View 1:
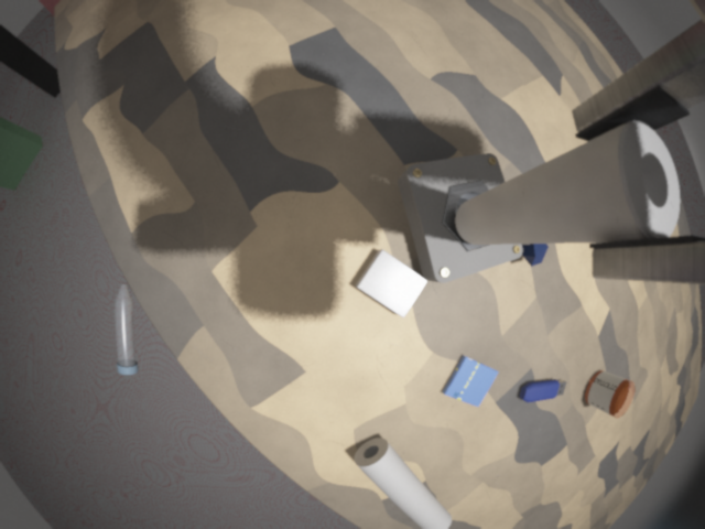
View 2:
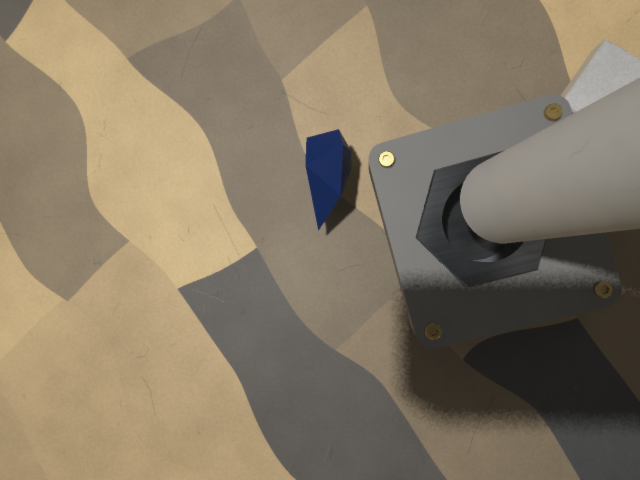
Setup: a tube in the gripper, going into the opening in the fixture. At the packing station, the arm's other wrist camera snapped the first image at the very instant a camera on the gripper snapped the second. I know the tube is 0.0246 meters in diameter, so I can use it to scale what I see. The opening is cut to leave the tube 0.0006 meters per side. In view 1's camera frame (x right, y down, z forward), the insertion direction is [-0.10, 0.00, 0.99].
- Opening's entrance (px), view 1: (475, 214)
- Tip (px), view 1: (477, 221)
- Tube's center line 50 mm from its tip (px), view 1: (524, 210)
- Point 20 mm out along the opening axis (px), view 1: (495, 208)
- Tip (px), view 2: (502, 200)
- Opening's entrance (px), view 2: (485, 219)
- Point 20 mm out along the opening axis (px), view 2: (504, 215)
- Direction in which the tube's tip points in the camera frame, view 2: [-0.07, 0.06, 1.00]
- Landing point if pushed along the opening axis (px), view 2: (496, 202)
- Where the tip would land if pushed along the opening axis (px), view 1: (471, 223)
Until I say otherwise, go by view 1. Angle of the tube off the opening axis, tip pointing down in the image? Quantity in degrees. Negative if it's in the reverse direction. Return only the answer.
0
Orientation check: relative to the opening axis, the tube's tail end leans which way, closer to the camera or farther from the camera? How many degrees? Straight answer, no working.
Closer, 10°
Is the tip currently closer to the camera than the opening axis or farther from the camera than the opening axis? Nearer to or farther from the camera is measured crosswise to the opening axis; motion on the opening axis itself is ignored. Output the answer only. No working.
Closer
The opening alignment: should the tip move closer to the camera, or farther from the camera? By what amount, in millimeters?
Farther, 4.4 mm
